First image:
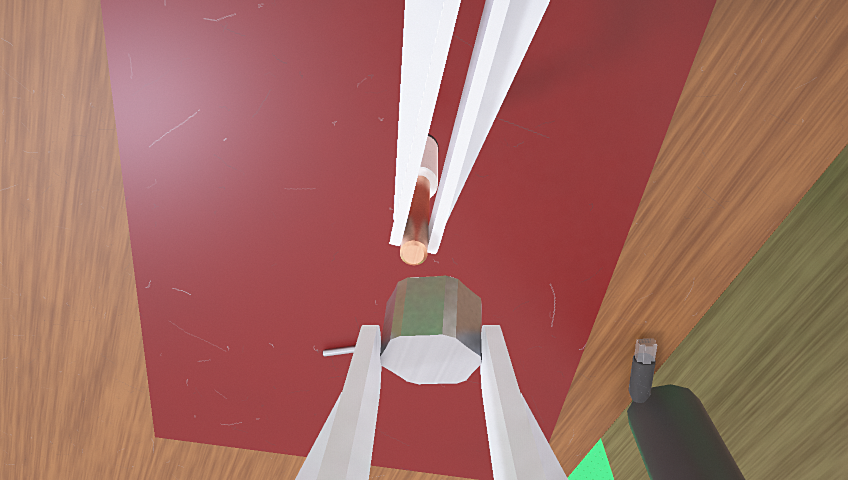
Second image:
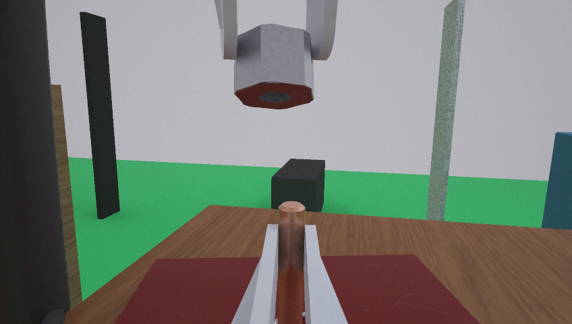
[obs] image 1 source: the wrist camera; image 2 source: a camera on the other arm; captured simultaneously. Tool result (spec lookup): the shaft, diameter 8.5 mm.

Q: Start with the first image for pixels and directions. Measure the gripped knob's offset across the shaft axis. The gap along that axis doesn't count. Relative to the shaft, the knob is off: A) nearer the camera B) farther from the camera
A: A
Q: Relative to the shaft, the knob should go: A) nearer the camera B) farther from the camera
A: B
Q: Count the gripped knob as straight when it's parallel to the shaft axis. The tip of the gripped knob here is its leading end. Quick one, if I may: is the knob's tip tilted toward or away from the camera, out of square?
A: Toward
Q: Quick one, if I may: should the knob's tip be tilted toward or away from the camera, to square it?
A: Away
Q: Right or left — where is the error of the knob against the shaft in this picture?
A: Right
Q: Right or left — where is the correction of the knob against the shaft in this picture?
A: Left
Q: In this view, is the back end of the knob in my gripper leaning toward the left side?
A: Yes
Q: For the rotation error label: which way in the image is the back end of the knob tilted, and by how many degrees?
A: Left, 2°
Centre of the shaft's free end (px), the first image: (413, 254)
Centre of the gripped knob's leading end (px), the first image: (434, 302)
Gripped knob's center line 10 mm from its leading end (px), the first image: (431, 338)
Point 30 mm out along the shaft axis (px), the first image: (408, 310)
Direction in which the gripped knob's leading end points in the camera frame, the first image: [0.07, -0.74, 0.67]
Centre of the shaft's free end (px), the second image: (291, 204)
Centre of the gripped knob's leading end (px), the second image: (275, 97)
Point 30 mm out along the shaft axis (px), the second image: (293, 109)
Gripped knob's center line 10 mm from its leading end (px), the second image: (274, 64)
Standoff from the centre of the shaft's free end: 34 mm
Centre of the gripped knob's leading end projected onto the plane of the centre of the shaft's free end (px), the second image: (274, 210)
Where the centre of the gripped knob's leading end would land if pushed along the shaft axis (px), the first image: (435, 241)
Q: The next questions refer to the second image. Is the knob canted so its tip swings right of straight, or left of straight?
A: Right
